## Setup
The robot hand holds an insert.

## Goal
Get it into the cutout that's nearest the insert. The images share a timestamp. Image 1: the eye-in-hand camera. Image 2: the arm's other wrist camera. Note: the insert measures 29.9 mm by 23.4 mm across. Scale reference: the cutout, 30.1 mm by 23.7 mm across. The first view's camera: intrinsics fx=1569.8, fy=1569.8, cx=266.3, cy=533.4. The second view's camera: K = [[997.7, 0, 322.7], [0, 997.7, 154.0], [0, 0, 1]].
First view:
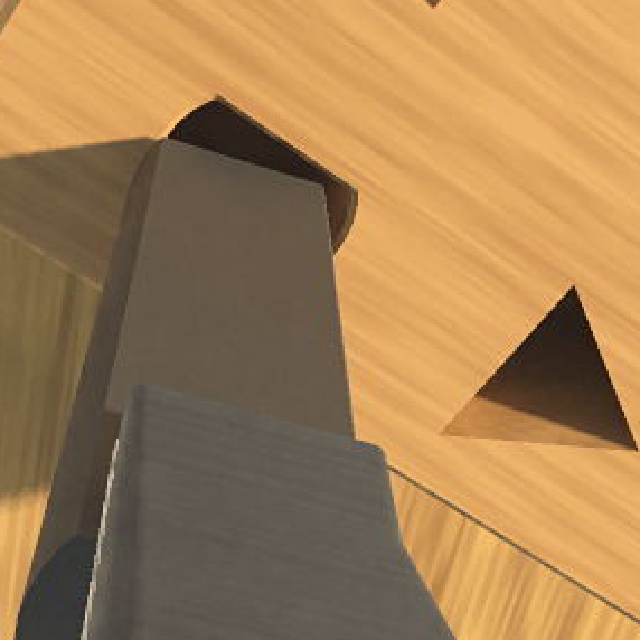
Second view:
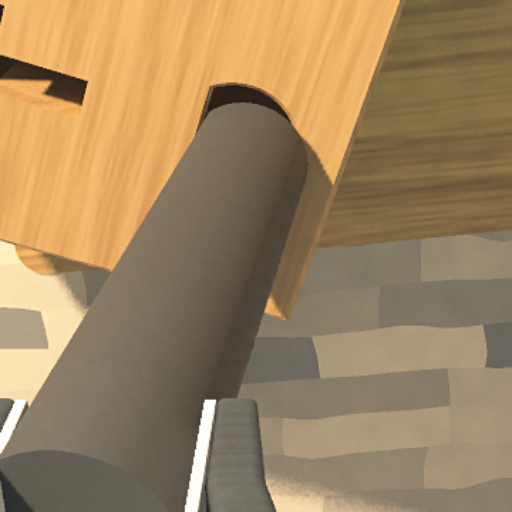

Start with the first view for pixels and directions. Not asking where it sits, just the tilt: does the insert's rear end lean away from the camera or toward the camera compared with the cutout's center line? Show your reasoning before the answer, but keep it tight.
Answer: If it were straight, the insert would be seen about 24° from end-on
It's seen about 17° from end-on
Its rear end leans 24 - 17 = 7° toward the camera, so its tip points away from the camera
Answer: toward
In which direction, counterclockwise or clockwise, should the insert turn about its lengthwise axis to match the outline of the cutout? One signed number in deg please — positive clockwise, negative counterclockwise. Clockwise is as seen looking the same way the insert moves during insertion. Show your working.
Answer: Across its tip, its midline runs from [130, 186] to [321, 243]
Matched to the cutout, that would run from [143, 158] to [307, 270]
So it's rolled about 18° counterclockwise
Answer: 18
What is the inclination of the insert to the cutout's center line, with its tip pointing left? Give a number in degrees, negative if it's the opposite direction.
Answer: 1
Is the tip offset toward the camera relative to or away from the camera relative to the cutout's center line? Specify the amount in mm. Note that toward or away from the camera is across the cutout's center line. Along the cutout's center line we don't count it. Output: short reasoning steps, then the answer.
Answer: The first view: tip at [226, 215], cutout at [251, 193]
The second view: tip at [246, 160], cutout at [233, 145]
Let g be the gap along the axis, d the offset away from the first view's camera, and s the offset to the right in the first view
s ≈ -3.4 mm
In the first view it looks 3.3 mm out along the axis: 0.39 g + 0.92 d + 0.02 s = 3.3
In the second view it looks 2.9 mm out along the axis: 0.39 g - 0.41 d - 0.83 s = 2.9
Solving: g = 2.8 mm, d = 2.5 mm
Answer: away, 2.5 mm
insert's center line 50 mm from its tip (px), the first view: [218, 337]
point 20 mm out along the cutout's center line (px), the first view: [248, 250]
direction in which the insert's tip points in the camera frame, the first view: [0.00, -0.48, 0.88]
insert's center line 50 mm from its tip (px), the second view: [198, 265]
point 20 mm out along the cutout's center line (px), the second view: [226, 179]
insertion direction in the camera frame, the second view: [0.00, -0.39, 0.92]
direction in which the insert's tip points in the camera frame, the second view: [0.12, -0.40, 0.91]
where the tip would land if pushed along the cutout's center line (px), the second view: [247, 156]
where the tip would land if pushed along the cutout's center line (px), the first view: [227, 207]
